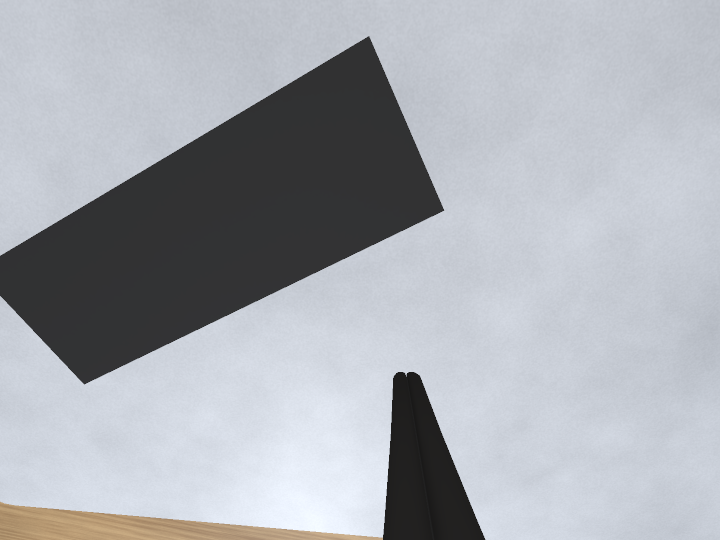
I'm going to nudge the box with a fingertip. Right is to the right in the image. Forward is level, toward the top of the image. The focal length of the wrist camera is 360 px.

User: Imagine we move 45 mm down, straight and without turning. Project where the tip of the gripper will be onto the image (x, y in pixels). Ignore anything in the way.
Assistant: (392, 301)

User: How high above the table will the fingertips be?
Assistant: -6 mm

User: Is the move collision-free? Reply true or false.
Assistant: false
